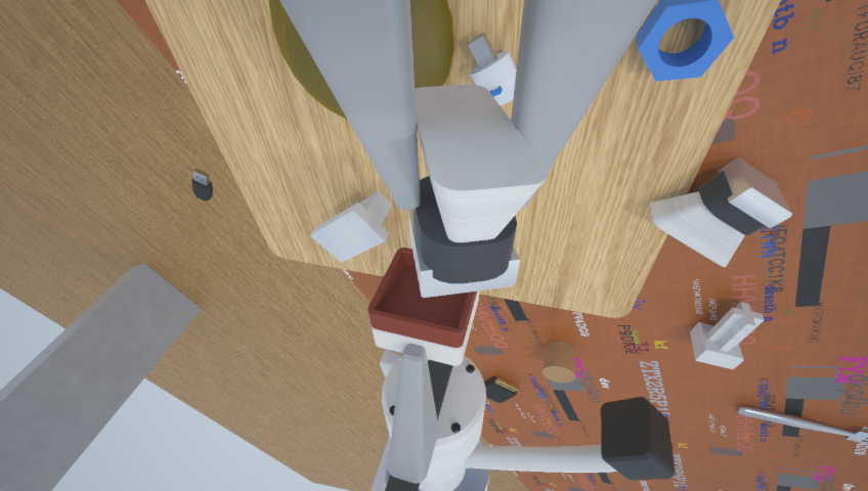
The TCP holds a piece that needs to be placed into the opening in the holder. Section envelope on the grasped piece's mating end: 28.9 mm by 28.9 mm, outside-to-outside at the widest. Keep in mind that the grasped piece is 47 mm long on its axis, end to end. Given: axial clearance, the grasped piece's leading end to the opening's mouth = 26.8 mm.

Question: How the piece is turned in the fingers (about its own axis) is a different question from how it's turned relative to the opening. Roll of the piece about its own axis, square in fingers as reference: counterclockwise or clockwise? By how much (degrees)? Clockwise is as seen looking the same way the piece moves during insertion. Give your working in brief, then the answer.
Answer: Across its tip, its midline runs from (417, 266) to (499, 256)
Square in the fingers, that would run from (417, 261) to (500, 261)
So it's rolled about 9° counterclockwise
Final answer: 9° counterclockwise
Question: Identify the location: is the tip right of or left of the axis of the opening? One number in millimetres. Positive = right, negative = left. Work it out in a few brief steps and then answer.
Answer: Tip at (458, 261), opening at (427, 285)
Gap along the axis ≈ 26.8 mm
Pushed straight in, it lands at (457, 311)
Its miss has a component of 29.6 px right
Scale that way ≈ 2.58 px/mm
Offset = 29.6 / 2.58 = 11.5 mm
Final answer: 11.5
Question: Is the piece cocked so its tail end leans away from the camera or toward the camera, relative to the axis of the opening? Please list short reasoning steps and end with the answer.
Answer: Tip at (458, 261)
30 mm back along its center line: (463, 183)
If it were straight, that would be at (461, 186)
The difference has a component of 2.4 px away from the camera
At about 2.06 px/mm, that's 2.4 / 2.06 = 1.2 mm
Its tail end leans asin(1.2 / 30) = 2° that way, so its tip points toward the camera
Final answer: Away
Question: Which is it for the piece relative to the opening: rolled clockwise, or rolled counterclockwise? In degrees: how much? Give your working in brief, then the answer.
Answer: Across its tip, its midline runs from (417, 266) to (499, 256)
Matched to the opening, that would run from (419, 253) to (500, 269)
So it's rolled about 26° counterclockwise
Final answer: 26° counterclockwise
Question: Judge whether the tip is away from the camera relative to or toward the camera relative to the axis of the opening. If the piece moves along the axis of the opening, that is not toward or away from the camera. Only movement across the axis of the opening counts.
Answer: Toward
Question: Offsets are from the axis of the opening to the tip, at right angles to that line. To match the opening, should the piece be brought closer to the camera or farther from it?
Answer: Farther
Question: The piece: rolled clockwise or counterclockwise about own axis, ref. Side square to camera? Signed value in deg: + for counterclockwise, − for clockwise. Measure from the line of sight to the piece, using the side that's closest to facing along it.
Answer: 14
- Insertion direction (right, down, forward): [0.02, 0.73, 0.68]
